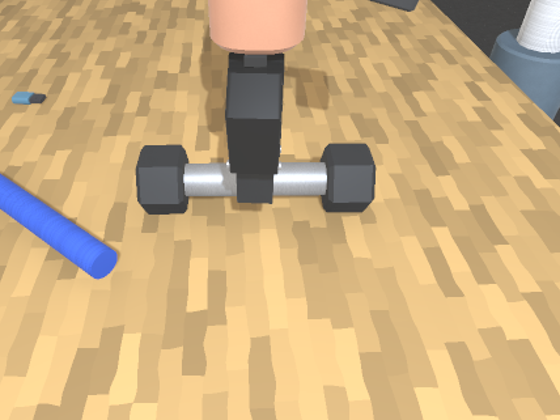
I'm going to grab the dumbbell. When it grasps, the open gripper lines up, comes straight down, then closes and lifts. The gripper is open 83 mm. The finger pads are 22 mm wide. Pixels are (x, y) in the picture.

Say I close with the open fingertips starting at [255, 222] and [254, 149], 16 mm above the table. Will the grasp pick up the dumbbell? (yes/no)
yes
